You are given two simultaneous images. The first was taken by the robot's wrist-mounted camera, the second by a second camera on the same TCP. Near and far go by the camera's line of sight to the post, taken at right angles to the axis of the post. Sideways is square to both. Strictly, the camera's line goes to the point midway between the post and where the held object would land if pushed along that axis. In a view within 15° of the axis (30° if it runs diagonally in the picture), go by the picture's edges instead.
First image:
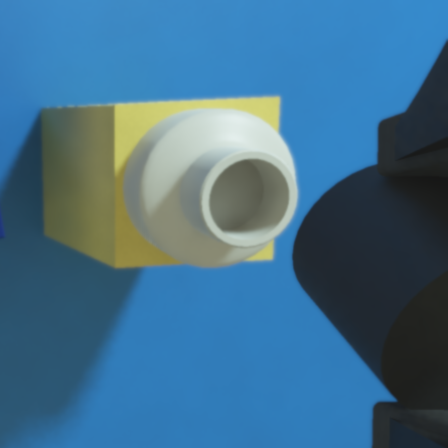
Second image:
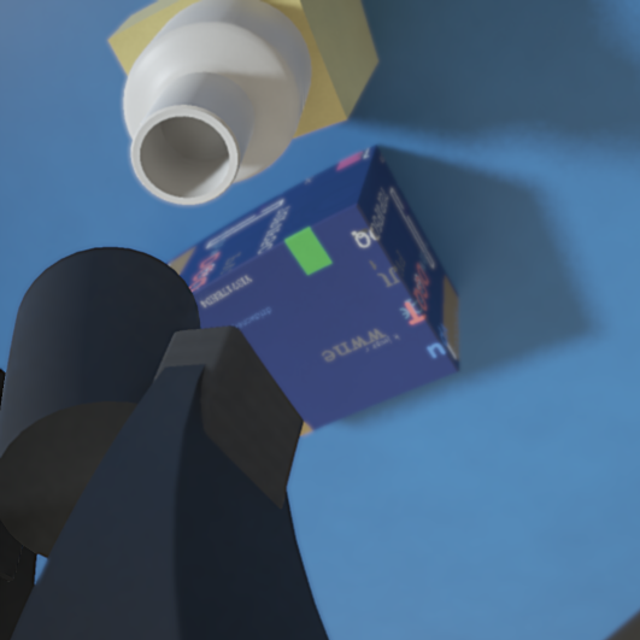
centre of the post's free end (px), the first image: (249, 199)
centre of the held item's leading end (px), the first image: (375, 238)
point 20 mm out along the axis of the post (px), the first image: (292, 211)
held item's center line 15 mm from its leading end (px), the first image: (431, 287)
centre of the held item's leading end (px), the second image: (107, 333)
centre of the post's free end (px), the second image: (183, 158)
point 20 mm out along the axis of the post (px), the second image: (152, 227)
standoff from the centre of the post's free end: 44.6 mm
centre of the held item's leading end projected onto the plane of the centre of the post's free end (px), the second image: (183, 148)
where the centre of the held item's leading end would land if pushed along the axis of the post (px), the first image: (257, 203)

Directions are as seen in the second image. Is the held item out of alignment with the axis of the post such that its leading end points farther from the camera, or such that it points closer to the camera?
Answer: farther

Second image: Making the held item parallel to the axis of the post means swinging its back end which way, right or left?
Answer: left

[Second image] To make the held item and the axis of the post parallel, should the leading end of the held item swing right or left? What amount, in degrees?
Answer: right, 11 deg

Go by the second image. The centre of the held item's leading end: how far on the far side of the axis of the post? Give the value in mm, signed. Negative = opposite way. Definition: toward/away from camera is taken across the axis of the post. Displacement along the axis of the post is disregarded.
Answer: -1.9

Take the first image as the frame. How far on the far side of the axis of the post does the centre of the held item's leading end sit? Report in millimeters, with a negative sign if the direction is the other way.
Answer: 2.1

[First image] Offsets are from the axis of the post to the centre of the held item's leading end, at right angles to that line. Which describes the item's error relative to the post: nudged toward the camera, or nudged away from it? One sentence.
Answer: It's nudged away from the camera.

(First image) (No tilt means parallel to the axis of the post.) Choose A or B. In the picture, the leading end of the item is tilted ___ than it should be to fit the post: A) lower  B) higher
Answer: B
